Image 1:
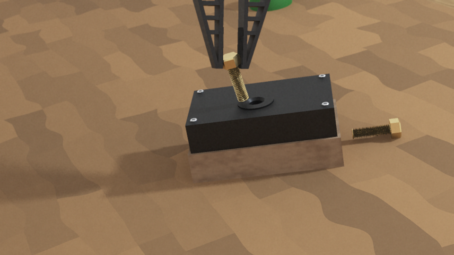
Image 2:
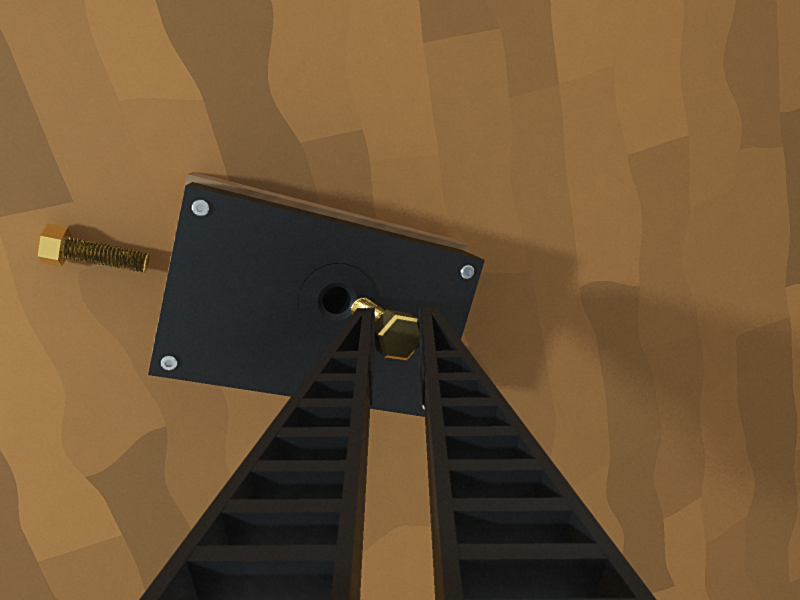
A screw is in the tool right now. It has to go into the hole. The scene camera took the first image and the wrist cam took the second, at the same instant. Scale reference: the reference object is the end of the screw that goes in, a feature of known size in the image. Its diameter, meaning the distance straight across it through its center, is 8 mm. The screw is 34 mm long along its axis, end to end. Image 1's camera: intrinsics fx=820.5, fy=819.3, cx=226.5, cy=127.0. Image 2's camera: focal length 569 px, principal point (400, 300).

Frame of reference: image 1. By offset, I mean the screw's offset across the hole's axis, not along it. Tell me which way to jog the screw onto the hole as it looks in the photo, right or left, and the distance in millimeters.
Right, 8.1 millimeters

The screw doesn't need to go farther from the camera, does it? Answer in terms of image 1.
No, it doesn't.

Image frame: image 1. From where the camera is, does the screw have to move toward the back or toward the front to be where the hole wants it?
front

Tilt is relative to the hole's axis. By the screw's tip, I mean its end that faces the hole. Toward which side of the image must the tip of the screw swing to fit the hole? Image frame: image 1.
Left

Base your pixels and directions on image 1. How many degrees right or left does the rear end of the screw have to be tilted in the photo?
9° right.
